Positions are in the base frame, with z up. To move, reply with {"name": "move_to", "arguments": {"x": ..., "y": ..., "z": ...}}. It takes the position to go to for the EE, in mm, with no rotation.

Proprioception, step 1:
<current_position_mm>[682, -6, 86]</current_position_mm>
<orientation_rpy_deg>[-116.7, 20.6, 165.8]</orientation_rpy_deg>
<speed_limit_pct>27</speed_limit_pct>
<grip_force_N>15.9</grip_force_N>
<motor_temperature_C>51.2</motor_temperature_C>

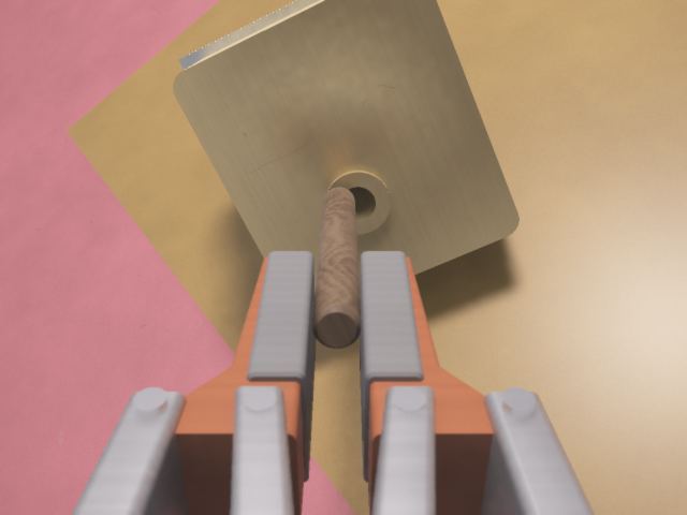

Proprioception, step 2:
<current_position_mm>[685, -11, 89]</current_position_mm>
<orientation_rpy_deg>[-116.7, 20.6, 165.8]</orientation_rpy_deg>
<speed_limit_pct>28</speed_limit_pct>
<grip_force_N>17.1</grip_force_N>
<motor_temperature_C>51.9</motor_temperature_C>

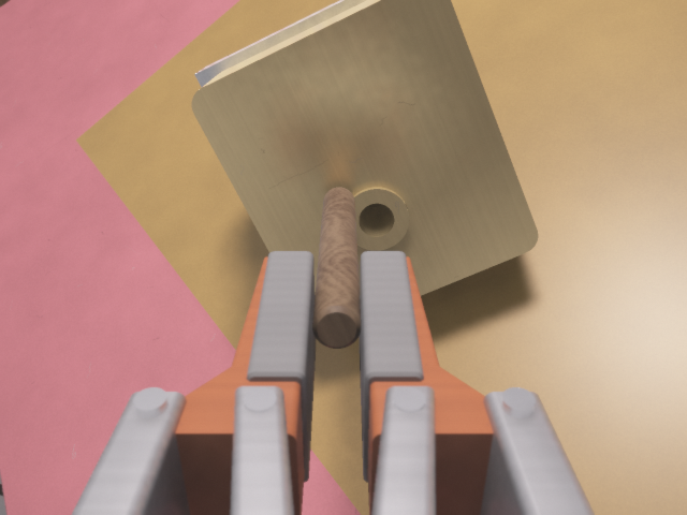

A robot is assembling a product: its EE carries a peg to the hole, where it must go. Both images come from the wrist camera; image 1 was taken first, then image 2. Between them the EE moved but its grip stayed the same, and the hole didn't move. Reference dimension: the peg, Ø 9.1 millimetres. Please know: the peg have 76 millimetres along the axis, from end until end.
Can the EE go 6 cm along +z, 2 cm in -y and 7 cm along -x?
{"name": "move_to", "arguments": {"x": 615, "y": -31, "z": 149}}

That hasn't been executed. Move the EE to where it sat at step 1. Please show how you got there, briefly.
Now at [685, -11, 89]
Move by [-3, 5, -3]
x: 685 - 3 = 682
y: -11 + 5 = -6
z: 89 - 3 = 86
Answer: {"name": "move_to", "arguments": {"x": 682, "y": -6, "z": 86}}
